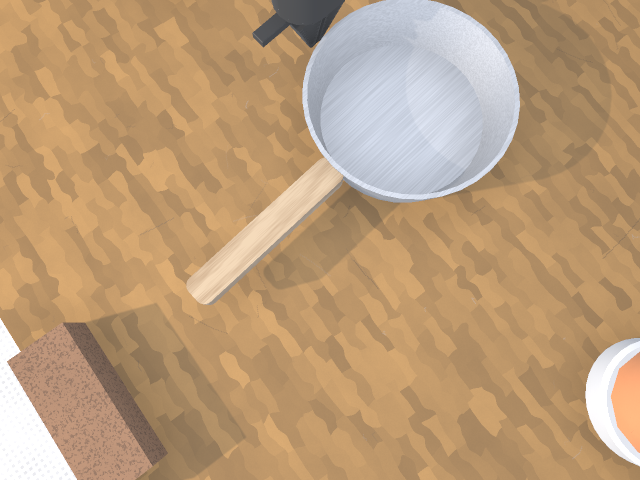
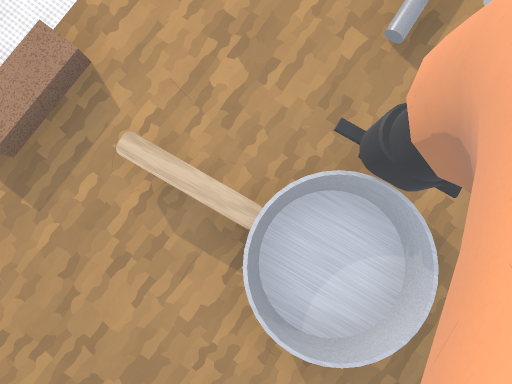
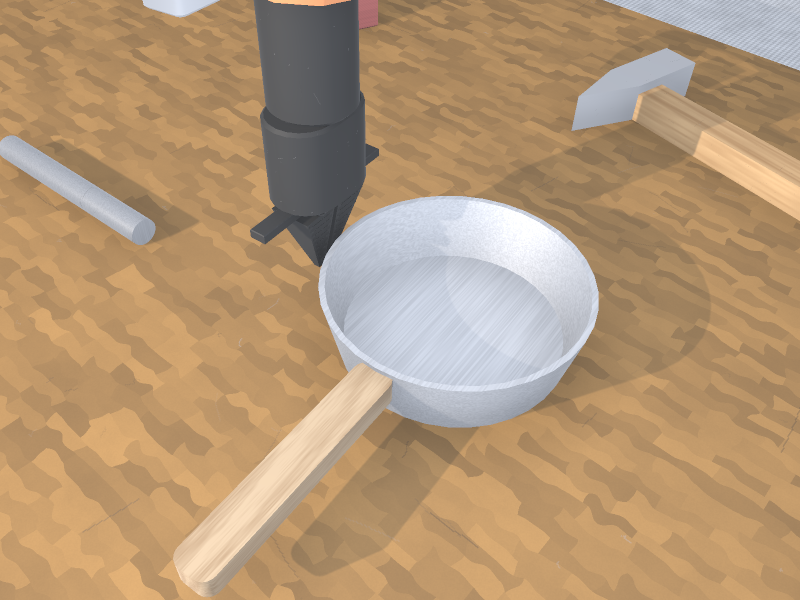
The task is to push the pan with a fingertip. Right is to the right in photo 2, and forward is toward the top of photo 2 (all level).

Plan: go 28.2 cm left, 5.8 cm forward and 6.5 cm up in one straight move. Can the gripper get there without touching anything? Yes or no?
Yes
